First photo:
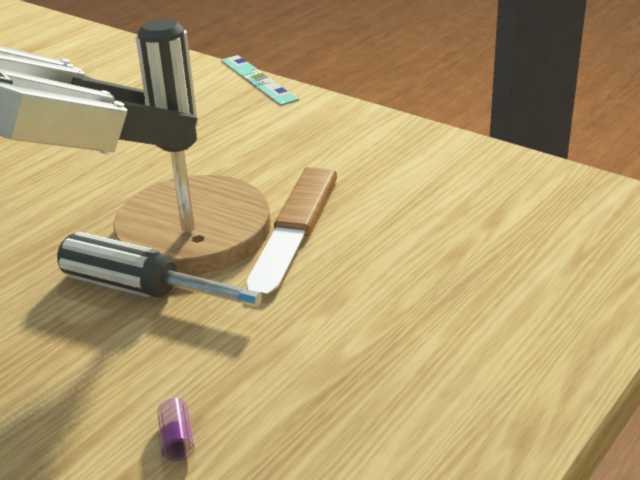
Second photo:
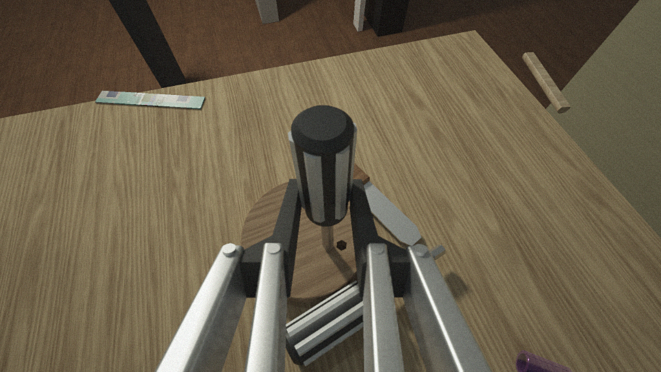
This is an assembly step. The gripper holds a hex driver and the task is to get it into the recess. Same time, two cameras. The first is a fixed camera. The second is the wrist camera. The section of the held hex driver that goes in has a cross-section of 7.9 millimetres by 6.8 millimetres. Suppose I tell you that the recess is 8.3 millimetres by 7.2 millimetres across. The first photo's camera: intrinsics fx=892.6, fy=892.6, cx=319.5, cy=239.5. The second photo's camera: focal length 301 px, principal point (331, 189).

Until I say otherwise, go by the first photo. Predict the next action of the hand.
Roll the hex driver 21° anticlockwise, as seen from its rear end. Move the hex driver 4.7 mm to the right and 8.4 mm nearer to the camera. Then slide it straight in.
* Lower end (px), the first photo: (188, 230)
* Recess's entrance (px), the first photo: (198, 238)
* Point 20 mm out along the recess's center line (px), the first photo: (193, 209)
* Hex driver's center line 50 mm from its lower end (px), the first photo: (177, 152)
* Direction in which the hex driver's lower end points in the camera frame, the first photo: [0.04, 0.84, 0.54]
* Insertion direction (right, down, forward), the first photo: [0.05, 0.82, 0.57]
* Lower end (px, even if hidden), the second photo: (328, 245)
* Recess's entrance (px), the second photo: (341, 245)
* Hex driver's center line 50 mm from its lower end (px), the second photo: (326, 213)
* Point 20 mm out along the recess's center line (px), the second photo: (342, 234)
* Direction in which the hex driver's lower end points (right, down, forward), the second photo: [0.01, 0.52, 0.85]
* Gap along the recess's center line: 1.5 mm
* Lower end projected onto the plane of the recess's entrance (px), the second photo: (328, 246)
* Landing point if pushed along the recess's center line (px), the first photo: (188, 232)
